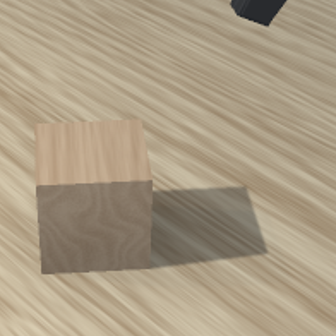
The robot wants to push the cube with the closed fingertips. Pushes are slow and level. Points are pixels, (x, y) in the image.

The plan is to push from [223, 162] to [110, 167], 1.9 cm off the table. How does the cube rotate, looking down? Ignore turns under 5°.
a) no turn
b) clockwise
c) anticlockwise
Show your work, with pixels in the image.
In the image, it goes mostly left.
The center of mass is at [91, 195].
The push's line passes above the center of mass.
Pushing left, above the center of mass, turns it counterclockwise.
Answer: c
